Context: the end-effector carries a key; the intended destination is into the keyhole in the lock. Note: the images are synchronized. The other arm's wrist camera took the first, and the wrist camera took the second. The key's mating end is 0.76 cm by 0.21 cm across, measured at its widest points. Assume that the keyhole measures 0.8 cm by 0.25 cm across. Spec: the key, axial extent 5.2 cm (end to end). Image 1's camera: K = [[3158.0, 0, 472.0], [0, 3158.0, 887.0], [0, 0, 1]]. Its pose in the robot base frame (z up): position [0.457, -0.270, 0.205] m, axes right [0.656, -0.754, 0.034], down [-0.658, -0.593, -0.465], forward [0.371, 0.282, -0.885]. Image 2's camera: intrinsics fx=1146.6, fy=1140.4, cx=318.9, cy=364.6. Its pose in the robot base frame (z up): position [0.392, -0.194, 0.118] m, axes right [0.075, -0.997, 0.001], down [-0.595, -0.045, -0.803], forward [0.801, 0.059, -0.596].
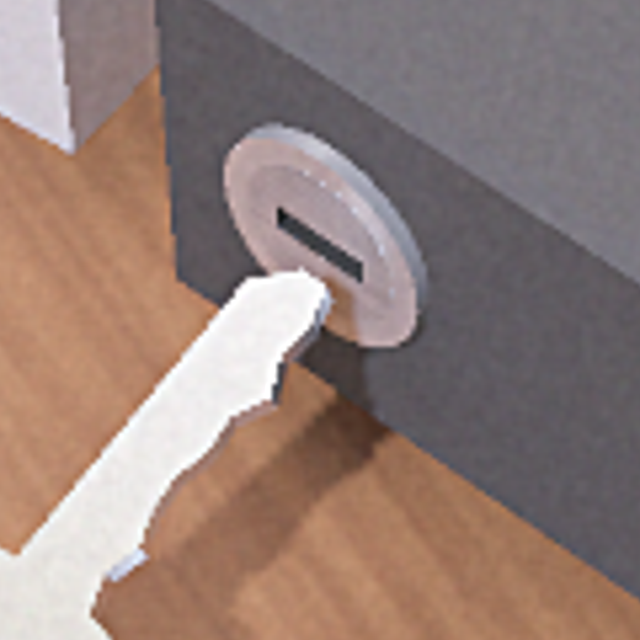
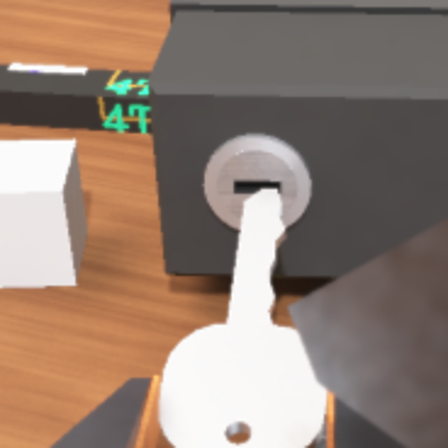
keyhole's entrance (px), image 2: [257, 187]
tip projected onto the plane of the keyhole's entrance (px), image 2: [271, 184]
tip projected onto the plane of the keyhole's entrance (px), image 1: [346, 257]
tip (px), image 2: [270, 193]
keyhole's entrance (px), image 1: [319, 244]
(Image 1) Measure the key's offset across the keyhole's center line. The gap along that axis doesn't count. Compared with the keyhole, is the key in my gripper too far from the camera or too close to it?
It's too close to the camera.
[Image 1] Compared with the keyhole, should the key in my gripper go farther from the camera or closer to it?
It should go farther from the camera.
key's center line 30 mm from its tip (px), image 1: [44, 613]
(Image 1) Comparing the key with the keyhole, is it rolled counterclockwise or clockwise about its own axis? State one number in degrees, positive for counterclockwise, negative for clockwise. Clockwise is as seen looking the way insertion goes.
0
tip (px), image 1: [317, 284]
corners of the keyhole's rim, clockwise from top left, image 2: [233, 180], [280, 181], [281, 194], [233, 193]
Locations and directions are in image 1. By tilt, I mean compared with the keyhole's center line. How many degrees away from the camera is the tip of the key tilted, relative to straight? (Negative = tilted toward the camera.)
-18°
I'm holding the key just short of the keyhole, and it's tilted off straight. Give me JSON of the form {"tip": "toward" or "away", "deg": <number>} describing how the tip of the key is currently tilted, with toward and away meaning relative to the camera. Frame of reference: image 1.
{"tip": "toward", "deg": 18}
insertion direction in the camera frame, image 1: [0.63, -0.68, 0.38]
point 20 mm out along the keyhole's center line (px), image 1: [130, 419]
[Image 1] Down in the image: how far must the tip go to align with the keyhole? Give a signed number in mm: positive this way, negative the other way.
-2
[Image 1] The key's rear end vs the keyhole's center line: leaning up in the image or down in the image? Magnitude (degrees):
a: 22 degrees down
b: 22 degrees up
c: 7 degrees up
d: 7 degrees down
d
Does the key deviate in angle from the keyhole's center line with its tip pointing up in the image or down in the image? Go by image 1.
up
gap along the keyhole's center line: 3 mm
